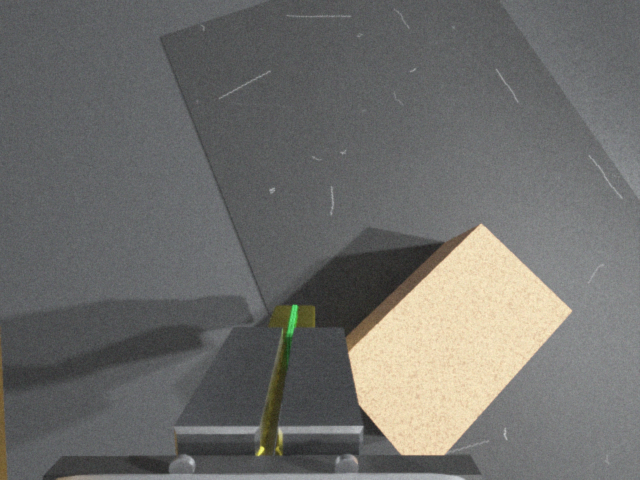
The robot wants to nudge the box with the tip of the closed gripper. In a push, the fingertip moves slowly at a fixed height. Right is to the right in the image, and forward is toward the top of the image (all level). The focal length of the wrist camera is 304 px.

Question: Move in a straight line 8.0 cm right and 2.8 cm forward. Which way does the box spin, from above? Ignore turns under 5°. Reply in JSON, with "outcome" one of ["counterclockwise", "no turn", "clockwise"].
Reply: {"outcome": "clockwise"}
